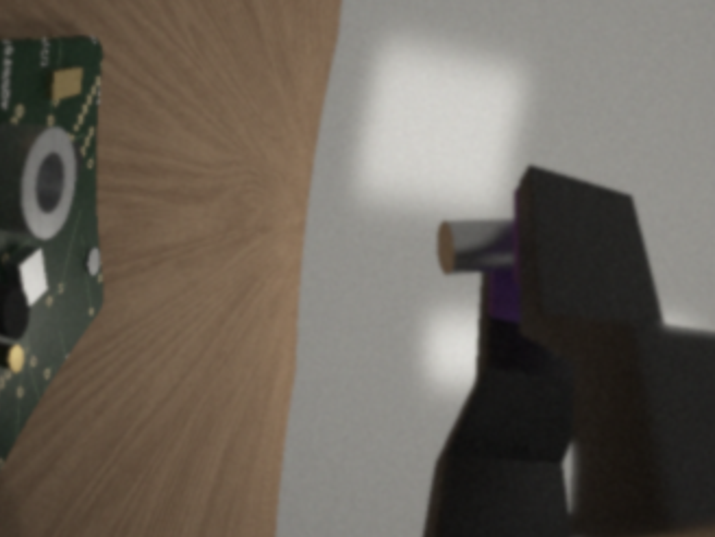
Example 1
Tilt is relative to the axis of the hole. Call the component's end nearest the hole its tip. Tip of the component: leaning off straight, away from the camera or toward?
Toward

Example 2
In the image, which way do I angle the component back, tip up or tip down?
Tip up

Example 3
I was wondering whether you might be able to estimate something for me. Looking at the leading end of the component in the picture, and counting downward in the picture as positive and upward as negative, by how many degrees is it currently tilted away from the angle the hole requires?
+9°

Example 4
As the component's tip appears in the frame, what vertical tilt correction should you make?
Tip tilted up

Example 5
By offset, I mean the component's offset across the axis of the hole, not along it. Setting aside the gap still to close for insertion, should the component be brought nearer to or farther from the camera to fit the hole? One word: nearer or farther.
nearer

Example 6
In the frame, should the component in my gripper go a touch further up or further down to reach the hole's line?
up
